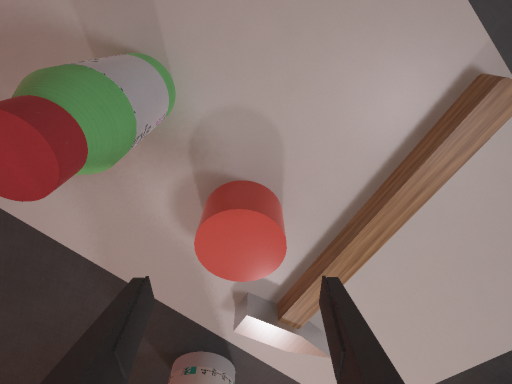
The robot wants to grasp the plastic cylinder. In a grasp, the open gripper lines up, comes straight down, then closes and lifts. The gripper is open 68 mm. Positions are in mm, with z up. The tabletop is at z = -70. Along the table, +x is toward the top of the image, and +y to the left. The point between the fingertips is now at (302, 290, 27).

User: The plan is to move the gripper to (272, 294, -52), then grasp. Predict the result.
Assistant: It's held firmly, and lifts cleanly.
